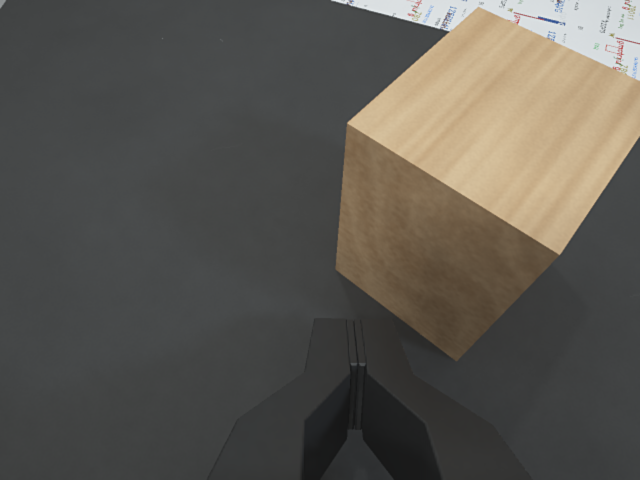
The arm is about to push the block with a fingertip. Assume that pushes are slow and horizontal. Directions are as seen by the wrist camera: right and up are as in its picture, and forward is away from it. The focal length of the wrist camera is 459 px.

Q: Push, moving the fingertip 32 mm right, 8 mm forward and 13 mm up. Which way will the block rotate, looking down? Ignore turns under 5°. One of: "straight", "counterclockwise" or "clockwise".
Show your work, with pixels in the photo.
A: The push goes from (351, 349) to (445, 303).
In the photo, it goes mostly right.
The center of mass is at (466, 200). Projected to the push's height, it's at (449, 234).
The push's line passes below the center of mass.
Pushing right, below the center of mass, turns it counterclockwise.
Answer: counterclockwise

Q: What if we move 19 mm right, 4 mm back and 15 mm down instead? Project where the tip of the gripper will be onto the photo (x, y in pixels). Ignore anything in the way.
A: (413, 403)

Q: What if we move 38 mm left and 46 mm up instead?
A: (231, 204)

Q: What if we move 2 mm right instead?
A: (359, 349)

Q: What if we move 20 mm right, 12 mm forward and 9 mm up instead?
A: (407, 314)
